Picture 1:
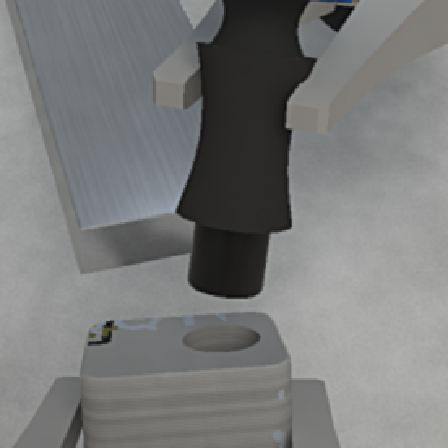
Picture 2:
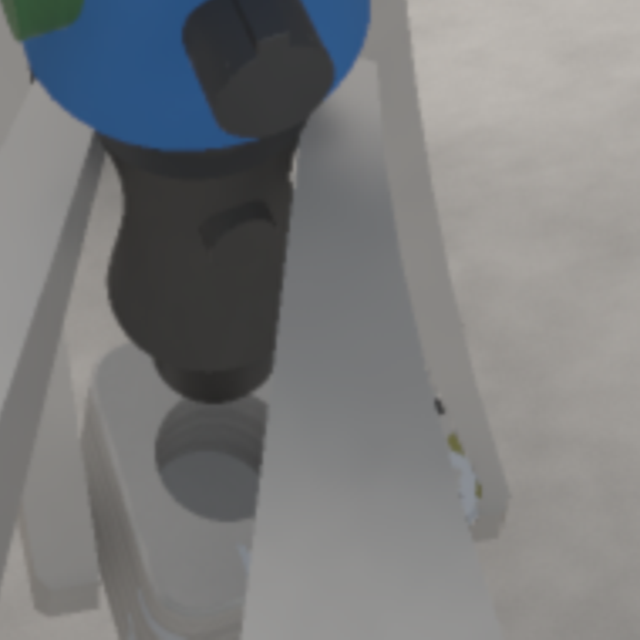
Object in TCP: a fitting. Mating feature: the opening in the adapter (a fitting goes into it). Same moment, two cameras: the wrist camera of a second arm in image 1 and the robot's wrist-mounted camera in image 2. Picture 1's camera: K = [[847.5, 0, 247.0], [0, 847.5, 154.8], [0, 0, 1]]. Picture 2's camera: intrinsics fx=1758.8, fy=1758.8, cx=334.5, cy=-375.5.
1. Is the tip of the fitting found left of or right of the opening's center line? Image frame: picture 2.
Left
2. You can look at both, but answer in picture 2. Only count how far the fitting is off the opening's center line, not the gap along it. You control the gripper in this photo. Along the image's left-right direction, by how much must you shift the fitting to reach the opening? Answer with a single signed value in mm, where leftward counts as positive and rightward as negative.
-3.2 mm
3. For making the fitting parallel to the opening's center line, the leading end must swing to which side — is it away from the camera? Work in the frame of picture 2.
No
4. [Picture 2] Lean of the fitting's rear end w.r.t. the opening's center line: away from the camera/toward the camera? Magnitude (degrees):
Toward, 3°
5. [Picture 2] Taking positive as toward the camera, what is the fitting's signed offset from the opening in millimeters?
-4.3 mm
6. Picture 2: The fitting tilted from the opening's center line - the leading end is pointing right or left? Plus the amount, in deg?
Right, 9°
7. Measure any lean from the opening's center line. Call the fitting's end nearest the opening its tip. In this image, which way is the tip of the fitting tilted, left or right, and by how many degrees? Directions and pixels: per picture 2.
Right, 9 degrees
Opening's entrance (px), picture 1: [221, 338]
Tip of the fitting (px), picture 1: [224, 286]
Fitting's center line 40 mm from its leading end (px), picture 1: [255, 58]
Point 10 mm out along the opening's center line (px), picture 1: [219, 285]
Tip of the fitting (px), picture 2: [217, 344]
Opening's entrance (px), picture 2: [224, 452]
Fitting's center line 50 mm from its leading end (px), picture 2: [196, 12]
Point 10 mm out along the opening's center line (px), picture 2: [237, 398]
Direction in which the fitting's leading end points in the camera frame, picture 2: [-0.01, 0.80, 0.60]
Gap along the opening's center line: 11.3 mm
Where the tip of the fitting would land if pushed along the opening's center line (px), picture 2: [203, 406]
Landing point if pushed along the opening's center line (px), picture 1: [226, 348]
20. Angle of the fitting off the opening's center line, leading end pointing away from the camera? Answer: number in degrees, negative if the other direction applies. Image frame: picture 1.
1
